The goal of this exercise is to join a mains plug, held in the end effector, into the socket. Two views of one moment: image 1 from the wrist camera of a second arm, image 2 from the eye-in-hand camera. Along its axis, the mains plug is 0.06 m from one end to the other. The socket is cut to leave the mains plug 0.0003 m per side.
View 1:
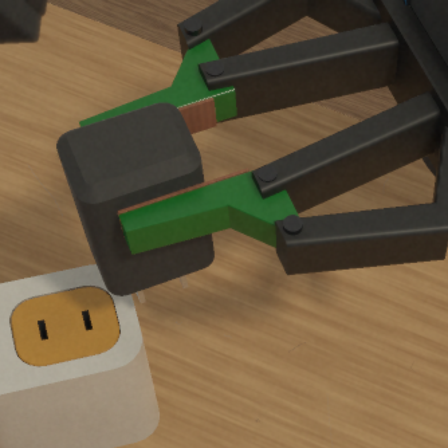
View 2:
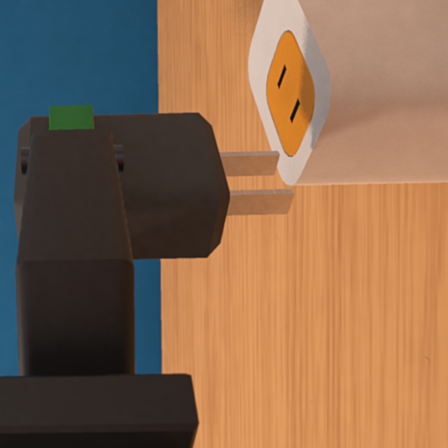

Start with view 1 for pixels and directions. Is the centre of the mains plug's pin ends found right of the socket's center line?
yes

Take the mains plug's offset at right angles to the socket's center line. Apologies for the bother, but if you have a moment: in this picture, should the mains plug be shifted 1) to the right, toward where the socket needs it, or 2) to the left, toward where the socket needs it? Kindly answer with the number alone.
2

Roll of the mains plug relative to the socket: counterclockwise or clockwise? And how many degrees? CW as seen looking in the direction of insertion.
counterclockwise, 7°

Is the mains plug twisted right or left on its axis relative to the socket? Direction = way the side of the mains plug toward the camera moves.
right

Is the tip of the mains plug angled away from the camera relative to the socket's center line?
yes

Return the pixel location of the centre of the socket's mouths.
(65, 325)

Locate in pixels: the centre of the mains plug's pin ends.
(161, 287)

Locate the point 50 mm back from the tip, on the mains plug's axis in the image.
(133, 171)

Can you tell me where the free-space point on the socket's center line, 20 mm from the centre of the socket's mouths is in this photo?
(50, 283)

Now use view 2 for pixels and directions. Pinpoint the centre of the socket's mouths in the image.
(288, 93)

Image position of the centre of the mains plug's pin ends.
(284, 181)

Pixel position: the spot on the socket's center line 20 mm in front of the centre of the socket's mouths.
(209, 94)

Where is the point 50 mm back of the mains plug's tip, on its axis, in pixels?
(62, 186)

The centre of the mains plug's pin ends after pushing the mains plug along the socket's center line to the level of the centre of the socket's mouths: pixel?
(320, 181)

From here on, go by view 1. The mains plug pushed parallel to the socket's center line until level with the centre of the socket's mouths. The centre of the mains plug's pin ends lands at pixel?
(164, 304)

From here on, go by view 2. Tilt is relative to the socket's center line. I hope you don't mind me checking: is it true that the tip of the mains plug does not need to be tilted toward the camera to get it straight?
Yes

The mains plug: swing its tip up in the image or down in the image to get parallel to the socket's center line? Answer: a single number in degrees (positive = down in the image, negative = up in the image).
0
